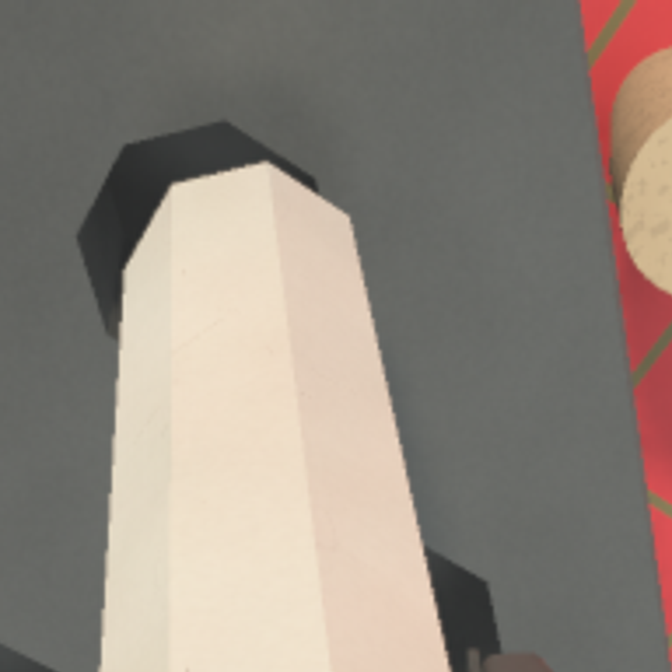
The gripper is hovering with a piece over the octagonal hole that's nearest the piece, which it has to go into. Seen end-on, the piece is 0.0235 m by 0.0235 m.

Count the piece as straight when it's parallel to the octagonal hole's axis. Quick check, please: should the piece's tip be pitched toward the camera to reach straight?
Yes
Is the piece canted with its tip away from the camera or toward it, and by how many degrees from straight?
Tip away from the camera, 2°
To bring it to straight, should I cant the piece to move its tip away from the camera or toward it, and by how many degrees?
Tip toward the camera, 2°
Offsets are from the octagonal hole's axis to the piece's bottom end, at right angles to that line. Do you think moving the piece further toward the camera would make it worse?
Yes
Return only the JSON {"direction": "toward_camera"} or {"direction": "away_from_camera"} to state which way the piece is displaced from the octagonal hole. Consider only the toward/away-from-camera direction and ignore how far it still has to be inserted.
{"direction": "toward_camera"}
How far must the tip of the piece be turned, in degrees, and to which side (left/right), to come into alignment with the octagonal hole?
2 degrees, right
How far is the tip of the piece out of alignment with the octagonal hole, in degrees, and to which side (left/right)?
2 degrees, left
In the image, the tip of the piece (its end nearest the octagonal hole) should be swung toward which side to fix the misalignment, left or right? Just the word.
right
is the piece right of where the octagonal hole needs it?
yes
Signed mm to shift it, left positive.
4 mm
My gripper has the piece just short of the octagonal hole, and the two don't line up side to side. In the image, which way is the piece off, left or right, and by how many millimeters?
Right, 4 mm
